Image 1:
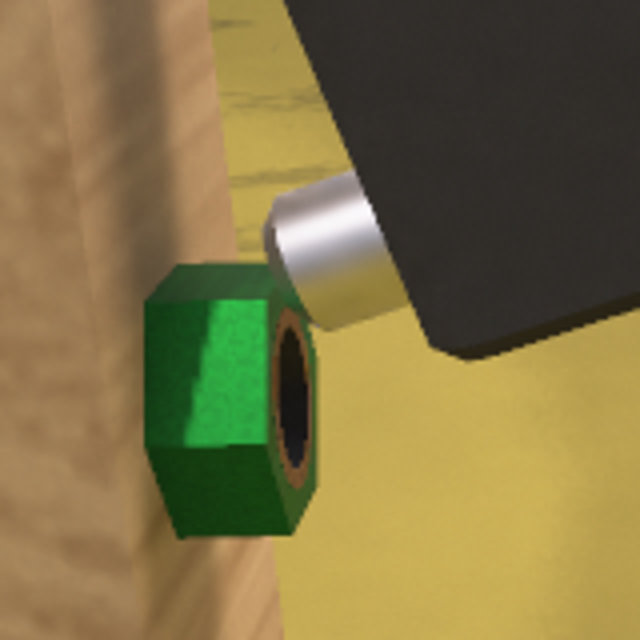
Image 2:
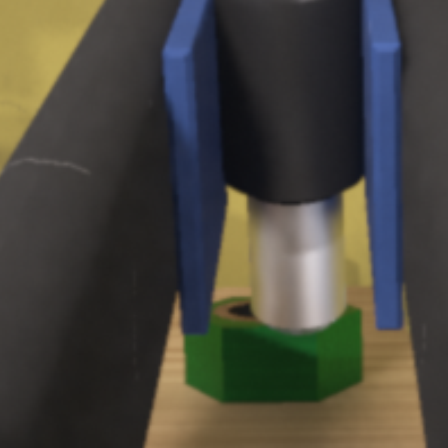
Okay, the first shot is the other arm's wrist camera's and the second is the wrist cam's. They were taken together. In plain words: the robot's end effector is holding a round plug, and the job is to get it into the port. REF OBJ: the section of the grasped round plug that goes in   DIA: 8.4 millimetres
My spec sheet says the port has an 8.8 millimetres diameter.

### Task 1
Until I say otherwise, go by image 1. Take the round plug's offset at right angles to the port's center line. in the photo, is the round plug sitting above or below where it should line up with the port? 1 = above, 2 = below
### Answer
1

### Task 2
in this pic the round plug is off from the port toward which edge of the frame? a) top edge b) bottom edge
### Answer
a

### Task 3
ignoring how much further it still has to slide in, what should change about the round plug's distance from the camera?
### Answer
make it farther

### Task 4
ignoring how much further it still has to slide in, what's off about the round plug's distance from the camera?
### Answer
it's too close

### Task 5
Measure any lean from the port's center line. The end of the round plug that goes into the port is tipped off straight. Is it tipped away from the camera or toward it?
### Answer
away

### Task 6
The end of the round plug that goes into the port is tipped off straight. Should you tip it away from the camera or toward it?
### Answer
toward

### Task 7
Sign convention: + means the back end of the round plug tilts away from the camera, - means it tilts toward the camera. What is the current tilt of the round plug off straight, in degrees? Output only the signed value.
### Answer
-4

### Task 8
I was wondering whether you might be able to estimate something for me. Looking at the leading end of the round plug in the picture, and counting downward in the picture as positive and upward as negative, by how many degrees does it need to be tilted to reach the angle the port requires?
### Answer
-17°

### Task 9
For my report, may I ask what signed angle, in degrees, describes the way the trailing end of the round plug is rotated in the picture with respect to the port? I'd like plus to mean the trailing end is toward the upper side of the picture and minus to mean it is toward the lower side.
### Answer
+17°
